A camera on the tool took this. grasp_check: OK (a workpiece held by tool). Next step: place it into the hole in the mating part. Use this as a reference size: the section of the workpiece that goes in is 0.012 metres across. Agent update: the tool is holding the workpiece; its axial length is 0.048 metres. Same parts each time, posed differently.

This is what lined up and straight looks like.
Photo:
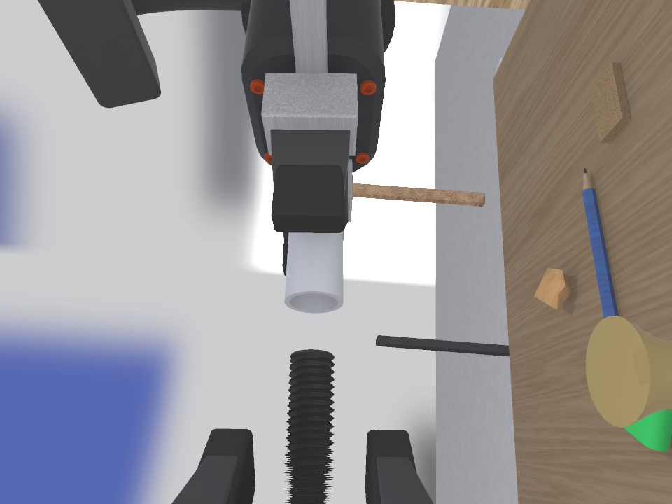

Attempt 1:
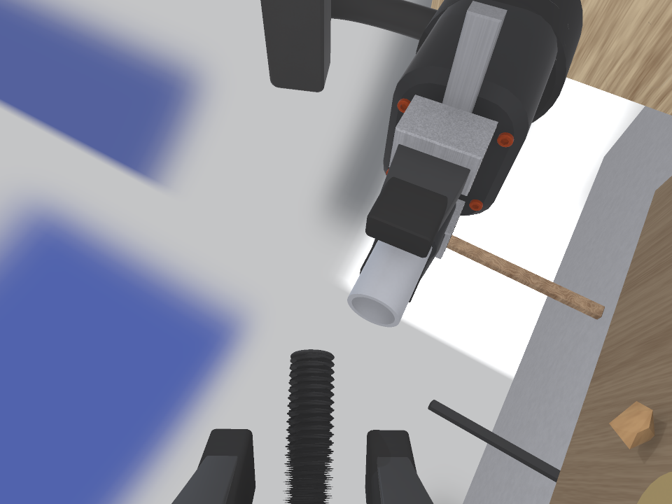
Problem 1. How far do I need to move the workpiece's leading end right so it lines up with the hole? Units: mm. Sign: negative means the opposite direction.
9
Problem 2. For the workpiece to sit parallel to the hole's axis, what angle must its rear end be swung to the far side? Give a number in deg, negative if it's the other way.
0
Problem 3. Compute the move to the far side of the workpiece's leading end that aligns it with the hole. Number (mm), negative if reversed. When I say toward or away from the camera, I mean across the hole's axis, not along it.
3
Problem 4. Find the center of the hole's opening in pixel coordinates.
x=372, y=310

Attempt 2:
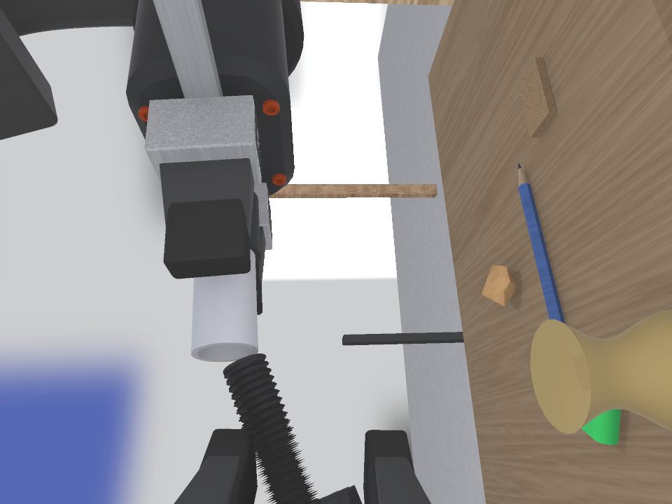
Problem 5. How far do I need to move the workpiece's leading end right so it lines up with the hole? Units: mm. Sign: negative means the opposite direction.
-5
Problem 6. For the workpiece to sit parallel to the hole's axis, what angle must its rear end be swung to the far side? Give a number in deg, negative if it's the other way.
-1
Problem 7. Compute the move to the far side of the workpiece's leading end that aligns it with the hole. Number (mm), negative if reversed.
-4
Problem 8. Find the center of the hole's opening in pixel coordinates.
x=225, y=352

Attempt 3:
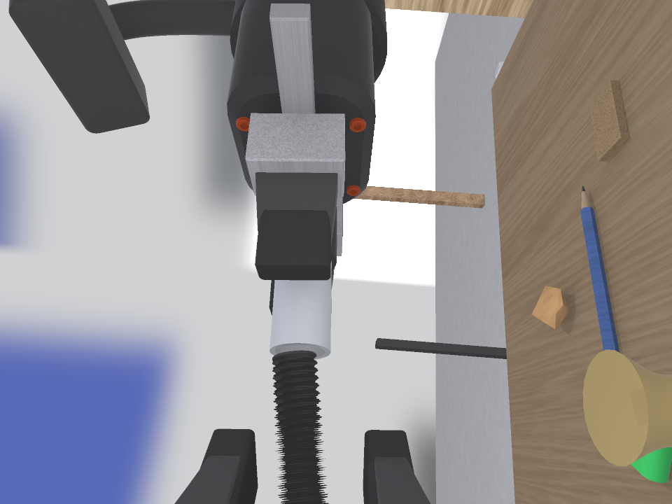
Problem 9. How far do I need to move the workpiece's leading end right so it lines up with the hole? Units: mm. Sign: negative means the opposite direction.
2
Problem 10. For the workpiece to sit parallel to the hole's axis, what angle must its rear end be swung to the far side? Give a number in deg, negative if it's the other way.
-3
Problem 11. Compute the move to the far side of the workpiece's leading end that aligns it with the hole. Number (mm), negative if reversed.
4
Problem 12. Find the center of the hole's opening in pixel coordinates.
x=300, y=352

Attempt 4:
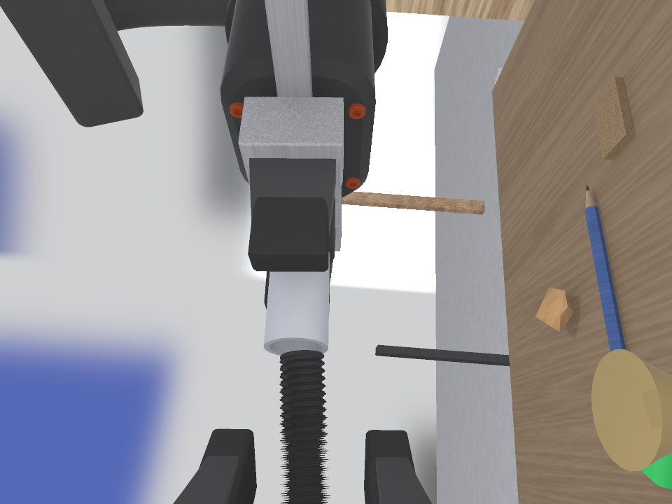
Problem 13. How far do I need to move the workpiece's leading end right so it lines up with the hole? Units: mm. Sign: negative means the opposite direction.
-2
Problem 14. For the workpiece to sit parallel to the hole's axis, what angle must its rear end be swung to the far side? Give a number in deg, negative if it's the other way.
-3
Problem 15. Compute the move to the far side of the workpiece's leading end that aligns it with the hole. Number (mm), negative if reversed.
-4
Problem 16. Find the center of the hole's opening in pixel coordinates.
x=296, y=348

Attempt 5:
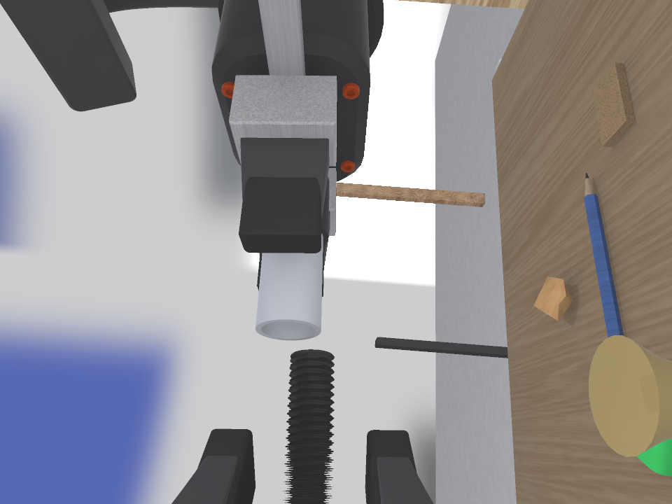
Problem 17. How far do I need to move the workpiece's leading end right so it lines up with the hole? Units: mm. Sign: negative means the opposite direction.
-6
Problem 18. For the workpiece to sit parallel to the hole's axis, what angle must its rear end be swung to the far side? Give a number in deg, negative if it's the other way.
0
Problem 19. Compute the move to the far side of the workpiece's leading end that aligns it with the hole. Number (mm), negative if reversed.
-8
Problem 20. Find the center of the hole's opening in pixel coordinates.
x=288, y=330

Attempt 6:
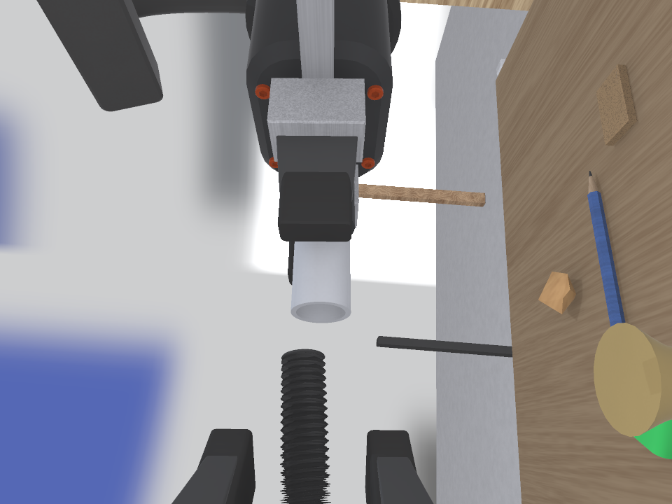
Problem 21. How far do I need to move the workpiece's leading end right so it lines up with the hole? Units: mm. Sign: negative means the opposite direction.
4
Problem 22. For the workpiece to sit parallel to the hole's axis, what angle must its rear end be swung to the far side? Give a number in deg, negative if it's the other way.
3
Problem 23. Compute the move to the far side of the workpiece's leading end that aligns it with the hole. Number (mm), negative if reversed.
-3
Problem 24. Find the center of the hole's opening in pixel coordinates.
x=320, y=313

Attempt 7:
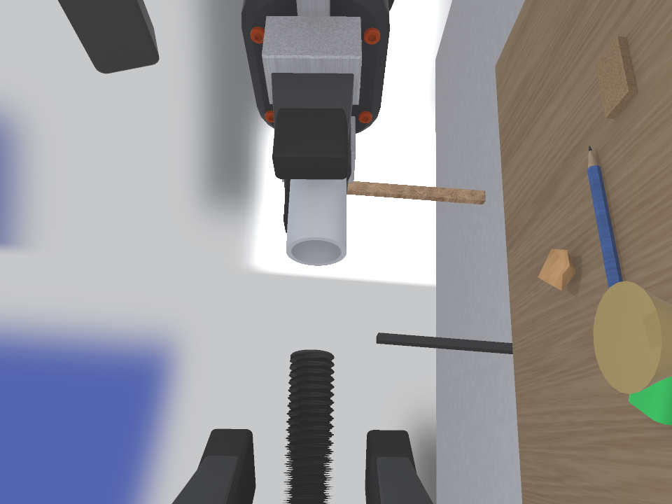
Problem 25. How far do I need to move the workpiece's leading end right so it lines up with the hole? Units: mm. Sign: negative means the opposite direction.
0
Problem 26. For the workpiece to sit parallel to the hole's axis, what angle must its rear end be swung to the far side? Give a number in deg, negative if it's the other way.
0
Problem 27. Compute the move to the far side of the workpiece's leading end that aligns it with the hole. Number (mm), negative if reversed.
-11
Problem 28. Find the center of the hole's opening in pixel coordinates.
x=316, y=252
